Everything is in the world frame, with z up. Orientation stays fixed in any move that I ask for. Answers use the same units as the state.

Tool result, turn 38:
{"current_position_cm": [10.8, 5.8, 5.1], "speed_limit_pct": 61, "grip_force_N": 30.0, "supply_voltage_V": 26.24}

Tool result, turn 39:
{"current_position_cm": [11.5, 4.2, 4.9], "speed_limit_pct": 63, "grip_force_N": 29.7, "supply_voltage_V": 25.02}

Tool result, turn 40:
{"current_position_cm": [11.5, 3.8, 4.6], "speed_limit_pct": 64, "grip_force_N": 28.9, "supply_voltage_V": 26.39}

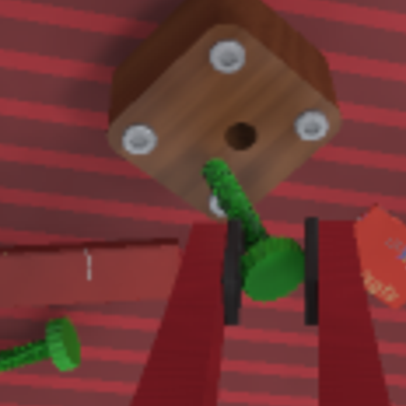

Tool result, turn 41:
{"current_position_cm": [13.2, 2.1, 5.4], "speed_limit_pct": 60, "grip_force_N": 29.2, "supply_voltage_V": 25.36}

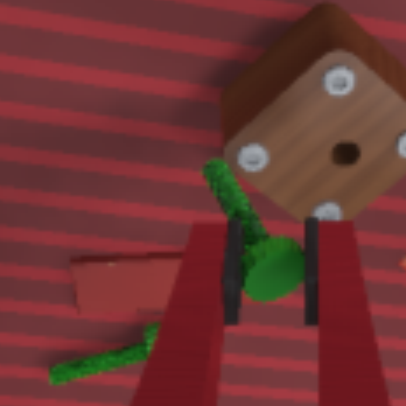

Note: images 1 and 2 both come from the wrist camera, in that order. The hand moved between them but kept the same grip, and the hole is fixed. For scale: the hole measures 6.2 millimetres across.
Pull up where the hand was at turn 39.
[11.5, 4.2, 4.9]
